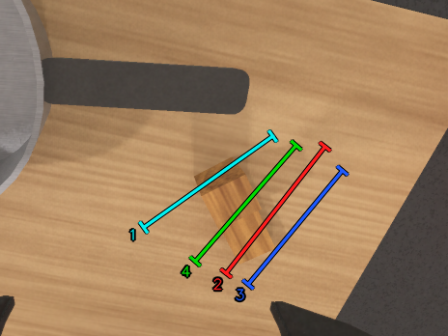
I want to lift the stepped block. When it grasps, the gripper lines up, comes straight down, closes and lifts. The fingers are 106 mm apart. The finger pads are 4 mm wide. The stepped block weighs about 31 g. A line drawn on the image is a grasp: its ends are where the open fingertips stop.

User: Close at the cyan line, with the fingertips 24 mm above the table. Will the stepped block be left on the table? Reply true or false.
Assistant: false
